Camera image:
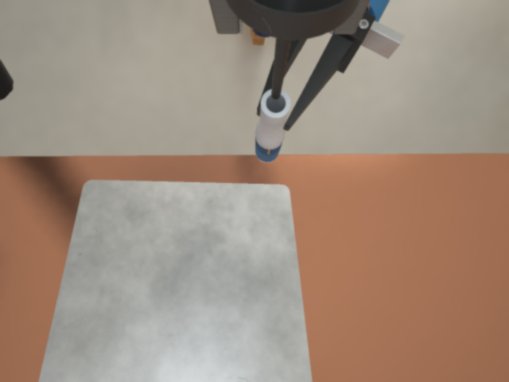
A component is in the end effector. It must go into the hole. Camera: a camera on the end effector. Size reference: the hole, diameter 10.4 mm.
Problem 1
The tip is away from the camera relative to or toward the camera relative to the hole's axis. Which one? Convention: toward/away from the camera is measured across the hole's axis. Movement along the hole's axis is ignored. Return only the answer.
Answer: Away

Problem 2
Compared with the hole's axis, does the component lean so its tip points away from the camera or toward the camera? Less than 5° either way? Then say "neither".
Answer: Toward

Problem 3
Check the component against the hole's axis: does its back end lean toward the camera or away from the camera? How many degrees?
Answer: Away, 7°

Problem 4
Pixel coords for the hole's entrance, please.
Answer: [275, 103]

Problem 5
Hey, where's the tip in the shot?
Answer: [275, 95]

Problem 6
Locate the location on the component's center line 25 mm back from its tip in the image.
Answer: [279, 68]

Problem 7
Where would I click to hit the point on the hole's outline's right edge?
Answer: [285, 104]

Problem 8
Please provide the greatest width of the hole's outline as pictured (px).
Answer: 20 px

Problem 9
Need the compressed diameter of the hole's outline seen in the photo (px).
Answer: 19 px

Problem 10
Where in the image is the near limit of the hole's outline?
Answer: [274, 112]

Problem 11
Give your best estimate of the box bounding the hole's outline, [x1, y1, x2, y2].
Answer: [265, 93, 285, 112]

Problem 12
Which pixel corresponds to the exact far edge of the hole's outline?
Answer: [277, 93]

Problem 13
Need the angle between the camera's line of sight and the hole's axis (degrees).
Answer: 19°

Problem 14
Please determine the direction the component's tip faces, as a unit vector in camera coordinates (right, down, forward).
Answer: [-0.01, 0.20, 0.98]

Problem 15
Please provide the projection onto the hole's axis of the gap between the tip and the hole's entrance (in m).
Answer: 0.0011 m

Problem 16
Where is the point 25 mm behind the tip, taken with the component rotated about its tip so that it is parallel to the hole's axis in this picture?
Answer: [279, 74]
